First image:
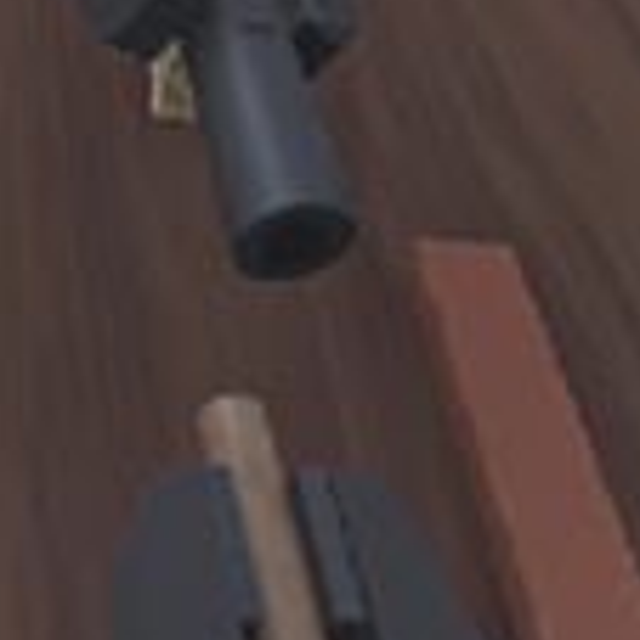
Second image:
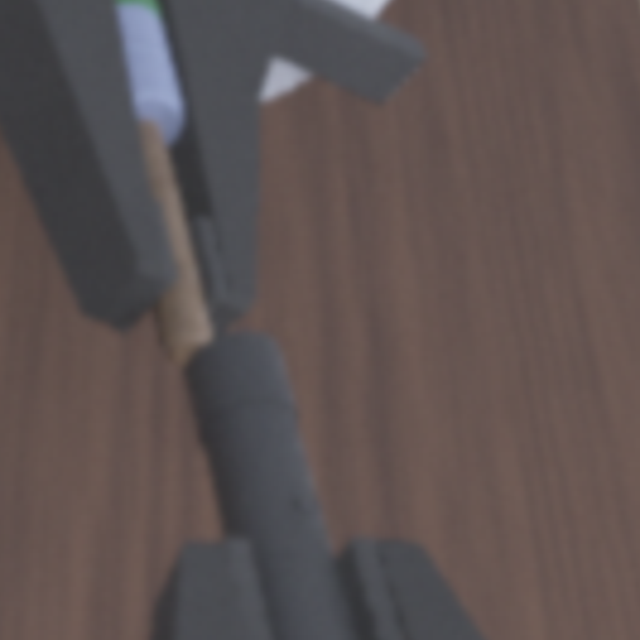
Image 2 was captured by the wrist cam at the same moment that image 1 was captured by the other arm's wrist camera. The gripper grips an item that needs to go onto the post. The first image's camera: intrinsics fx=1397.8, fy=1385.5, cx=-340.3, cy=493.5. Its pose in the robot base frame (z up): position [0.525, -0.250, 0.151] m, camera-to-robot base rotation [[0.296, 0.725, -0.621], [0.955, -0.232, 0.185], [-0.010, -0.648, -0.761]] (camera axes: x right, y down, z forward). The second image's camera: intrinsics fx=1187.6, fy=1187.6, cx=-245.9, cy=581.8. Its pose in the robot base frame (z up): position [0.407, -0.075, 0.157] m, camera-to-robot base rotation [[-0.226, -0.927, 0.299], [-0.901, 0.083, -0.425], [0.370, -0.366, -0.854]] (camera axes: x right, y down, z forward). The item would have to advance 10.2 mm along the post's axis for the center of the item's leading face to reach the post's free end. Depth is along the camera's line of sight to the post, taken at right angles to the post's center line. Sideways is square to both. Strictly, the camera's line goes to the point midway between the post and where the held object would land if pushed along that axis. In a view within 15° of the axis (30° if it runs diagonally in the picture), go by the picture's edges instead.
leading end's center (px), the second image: (230, 360)
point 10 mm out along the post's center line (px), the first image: (206, 316)
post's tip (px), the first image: (229, 408)
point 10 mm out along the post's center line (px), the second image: (206, 420)
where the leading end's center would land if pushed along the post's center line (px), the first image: (323, 341)
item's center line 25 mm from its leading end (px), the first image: (233, 42)
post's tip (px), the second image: (191, 353)
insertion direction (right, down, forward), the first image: [-0.02, 0.84, -0.54]
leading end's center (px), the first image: (294, 245)
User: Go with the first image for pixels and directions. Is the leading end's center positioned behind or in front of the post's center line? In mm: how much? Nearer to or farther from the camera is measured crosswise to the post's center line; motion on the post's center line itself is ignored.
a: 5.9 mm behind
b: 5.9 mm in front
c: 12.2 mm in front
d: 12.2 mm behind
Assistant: b
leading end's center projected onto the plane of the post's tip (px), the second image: (213, 291)
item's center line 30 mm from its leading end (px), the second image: (291, 604)
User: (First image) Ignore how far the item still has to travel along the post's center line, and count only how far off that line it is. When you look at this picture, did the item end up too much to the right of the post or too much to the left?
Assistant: right
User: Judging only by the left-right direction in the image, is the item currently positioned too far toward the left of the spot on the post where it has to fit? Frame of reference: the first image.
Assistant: No
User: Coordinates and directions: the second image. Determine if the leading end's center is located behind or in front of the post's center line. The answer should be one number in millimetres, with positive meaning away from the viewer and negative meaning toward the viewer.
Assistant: -9.2
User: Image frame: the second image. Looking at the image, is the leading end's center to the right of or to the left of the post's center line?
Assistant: right
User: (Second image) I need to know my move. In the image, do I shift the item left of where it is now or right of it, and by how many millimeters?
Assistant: Left of it, 3.8 mm
